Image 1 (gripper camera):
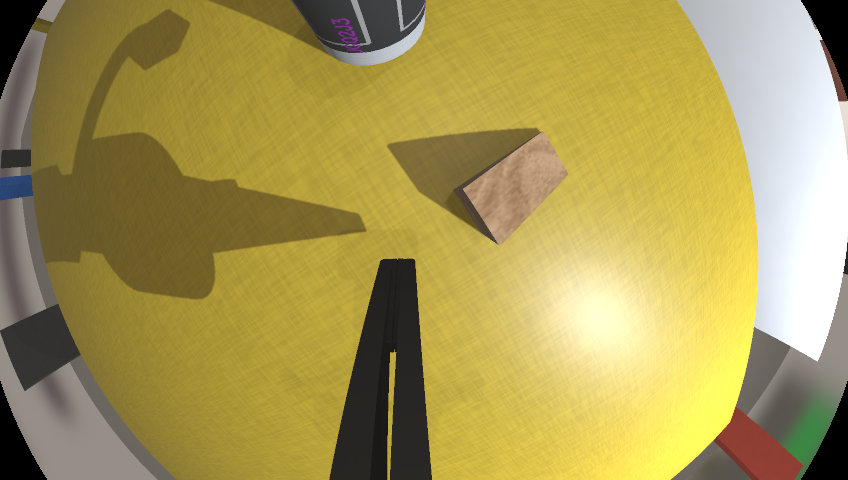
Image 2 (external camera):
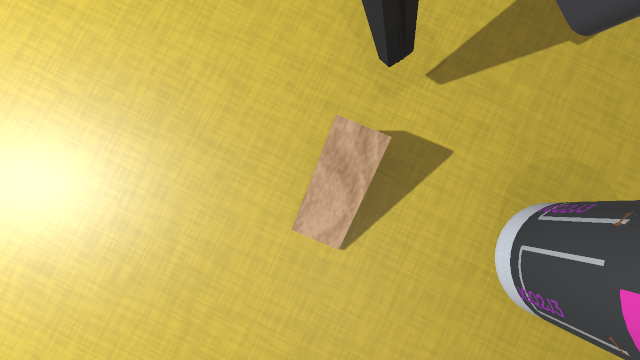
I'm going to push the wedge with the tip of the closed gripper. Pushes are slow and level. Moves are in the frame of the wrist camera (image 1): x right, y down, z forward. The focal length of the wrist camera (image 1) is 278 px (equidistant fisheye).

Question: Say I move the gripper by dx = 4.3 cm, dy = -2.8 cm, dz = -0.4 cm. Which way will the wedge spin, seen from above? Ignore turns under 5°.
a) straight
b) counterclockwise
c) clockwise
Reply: a

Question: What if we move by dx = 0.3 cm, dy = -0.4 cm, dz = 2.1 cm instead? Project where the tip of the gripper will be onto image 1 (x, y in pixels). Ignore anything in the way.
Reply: (409, 251)

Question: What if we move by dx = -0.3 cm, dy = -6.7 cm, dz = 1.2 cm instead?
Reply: (397, 124)
